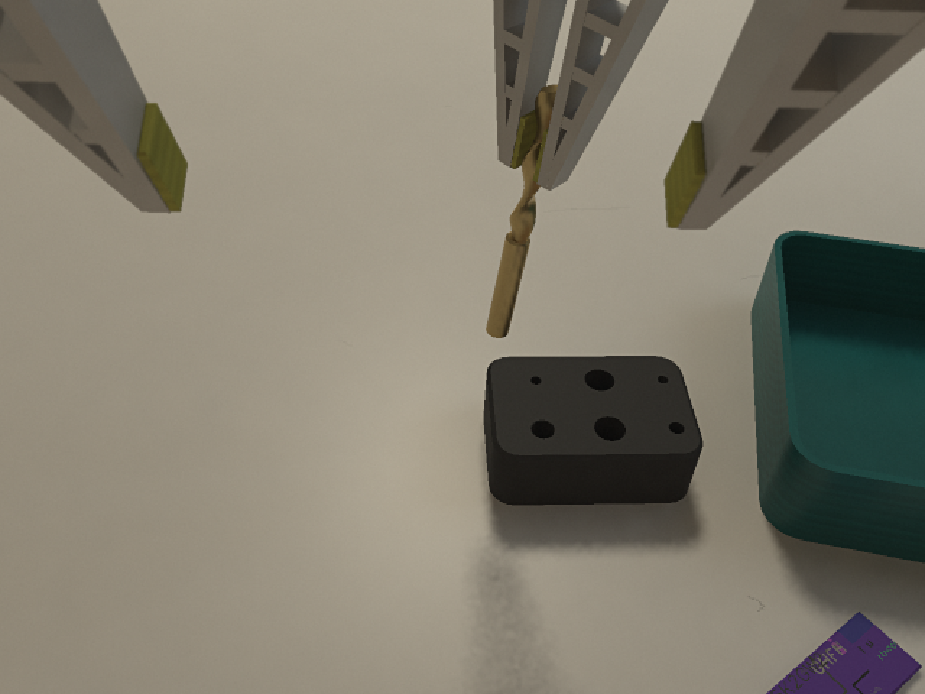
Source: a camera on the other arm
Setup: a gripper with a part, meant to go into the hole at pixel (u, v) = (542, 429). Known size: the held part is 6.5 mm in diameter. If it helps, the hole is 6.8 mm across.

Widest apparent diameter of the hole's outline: 23 px
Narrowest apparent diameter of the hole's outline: 17 px
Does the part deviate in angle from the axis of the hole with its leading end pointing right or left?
Left
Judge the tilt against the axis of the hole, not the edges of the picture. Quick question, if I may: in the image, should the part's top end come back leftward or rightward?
It should come back 6° leftward.
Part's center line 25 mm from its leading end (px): (512, 263)
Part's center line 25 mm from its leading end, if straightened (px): (502, 261)
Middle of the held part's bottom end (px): (496, 331)
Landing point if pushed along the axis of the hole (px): (490, 403)
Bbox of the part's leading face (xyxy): [487, 325, 505, 338]
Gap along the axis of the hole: 30 mm
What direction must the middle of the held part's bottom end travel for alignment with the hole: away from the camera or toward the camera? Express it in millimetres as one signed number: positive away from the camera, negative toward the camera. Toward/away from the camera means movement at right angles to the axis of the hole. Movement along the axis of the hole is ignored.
-8
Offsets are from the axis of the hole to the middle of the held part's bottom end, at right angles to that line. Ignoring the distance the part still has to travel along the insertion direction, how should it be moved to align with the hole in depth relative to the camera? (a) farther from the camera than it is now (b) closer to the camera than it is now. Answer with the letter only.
b
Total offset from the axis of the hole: 18 mm
